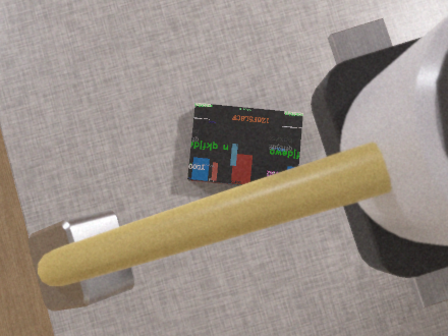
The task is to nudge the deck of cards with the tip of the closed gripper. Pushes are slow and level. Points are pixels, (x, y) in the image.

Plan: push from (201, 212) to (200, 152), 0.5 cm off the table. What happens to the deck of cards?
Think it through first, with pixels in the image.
In the image, it goes mostly up.
The center of mass is at (245, 147).
The push's line passes left of the center of mass.
Pushing up, left of the center of mass, turns it clockwise.
Answer: It slides, and turns clockwise by about 30° (seen from above).
